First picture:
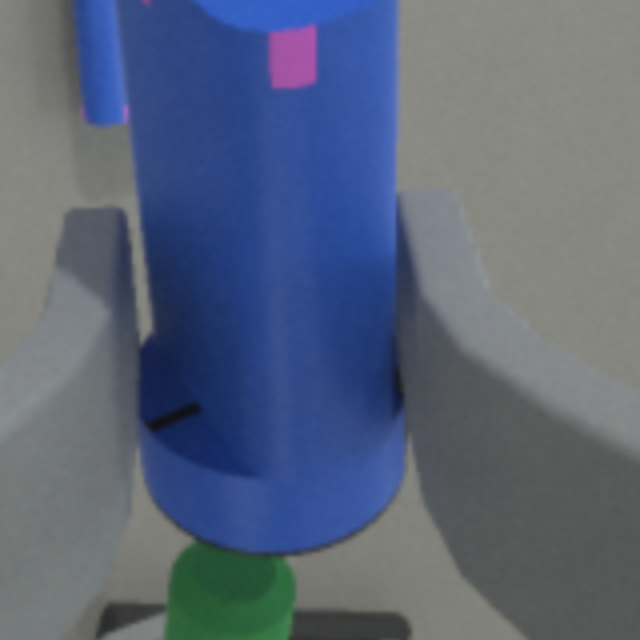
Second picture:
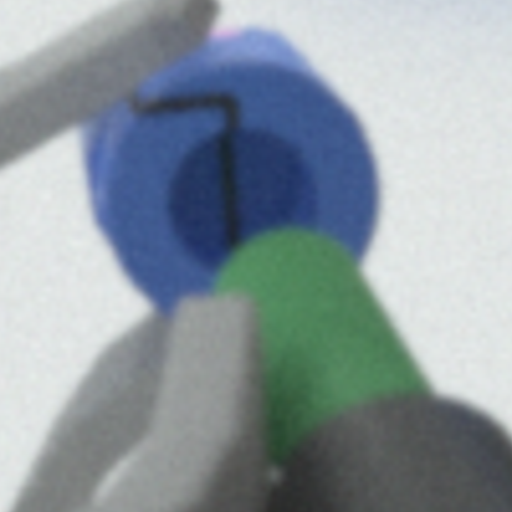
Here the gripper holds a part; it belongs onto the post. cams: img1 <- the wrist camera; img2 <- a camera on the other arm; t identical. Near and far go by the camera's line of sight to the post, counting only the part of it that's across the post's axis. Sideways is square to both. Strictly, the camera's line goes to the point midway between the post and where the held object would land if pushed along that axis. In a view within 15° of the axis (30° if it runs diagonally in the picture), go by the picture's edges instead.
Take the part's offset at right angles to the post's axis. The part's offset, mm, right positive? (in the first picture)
1.8 mm
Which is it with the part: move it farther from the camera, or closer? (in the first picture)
Move it closer to the camera, 0.8 mm.
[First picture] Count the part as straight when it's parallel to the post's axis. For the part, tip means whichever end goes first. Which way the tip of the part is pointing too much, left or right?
It points too much to the right.
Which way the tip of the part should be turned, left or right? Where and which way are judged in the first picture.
It should be turned to the left.
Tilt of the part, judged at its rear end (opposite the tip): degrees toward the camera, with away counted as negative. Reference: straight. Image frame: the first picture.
1.8°
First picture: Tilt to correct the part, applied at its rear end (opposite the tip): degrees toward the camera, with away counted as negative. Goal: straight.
-1.8°
